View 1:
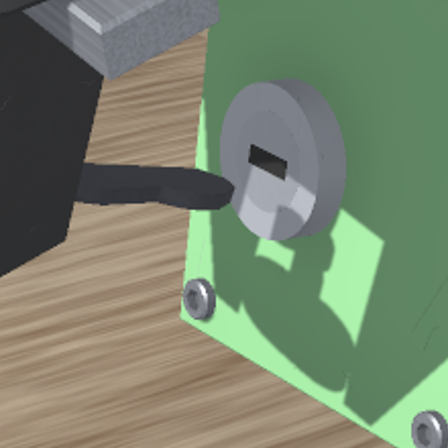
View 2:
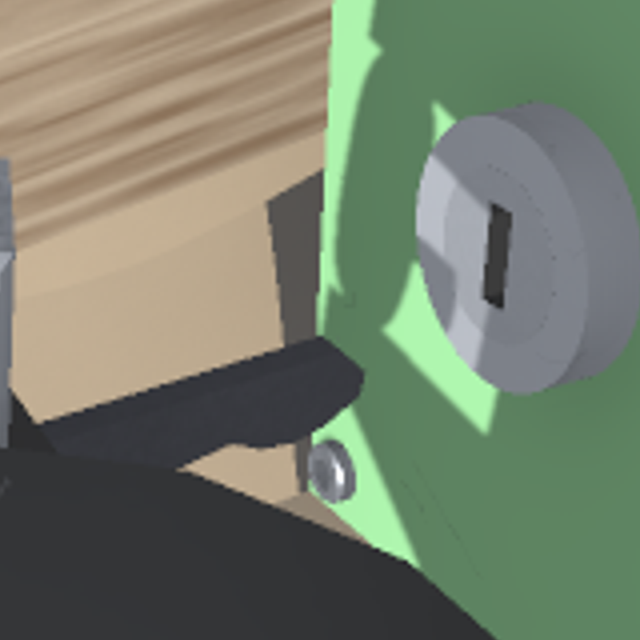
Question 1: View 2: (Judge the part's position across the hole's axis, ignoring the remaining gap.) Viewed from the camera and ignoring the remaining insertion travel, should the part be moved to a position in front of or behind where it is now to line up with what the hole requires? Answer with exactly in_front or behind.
in_front

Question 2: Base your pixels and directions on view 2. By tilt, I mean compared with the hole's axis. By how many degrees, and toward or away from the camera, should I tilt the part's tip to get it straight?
9 degrees, toward the camera.

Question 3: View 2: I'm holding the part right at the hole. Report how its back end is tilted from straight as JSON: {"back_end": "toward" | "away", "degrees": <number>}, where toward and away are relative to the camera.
{"back_end": "toward", "degrees": 9}

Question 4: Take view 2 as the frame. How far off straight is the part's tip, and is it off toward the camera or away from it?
9°, away from the camera

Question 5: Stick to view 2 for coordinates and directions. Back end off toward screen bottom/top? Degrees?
Toward screen bottom, 2°

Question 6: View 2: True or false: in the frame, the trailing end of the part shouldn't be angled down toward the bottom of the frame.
True

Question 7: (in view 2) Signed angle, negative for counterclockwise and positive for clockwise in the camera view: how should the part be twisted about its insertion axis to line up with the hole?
-9°

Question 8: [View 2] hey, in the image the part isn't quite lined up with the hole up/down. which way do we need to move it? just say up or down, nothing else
up

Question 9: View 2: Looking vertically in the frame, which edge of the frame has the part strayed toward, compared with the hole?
The bottom edge
